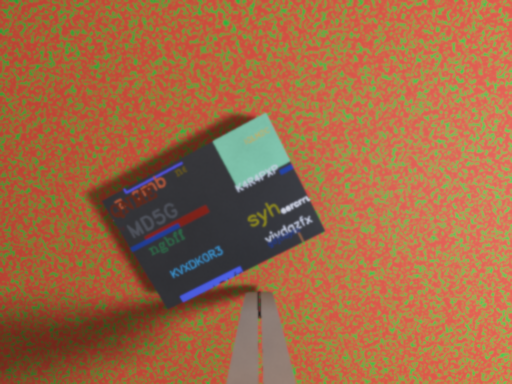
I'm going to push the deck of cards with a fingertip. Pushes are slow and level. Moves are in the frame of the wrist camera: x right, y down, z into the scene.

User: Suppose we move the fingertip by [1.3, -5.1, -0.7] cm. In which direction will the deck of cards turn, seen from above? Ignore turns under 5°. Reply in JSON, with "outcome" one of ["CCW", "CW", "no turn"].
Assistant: {"outcome": "CCW"}

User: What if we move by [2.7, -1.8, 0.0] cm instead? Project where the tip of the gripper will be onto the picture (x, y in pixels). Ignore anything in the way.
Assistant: [311, 260]
